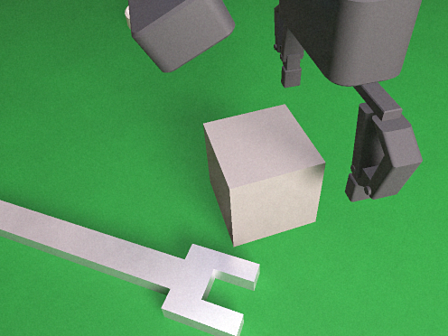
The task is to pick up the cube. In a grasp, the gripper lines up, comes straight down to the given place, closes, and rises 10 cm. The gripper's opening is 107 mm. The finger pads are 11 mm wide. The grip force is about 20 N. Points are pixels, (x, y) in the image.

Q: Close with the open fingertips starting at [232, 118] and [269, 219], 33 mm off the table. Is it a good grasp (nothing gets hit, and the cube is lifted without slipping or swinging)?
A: Yes
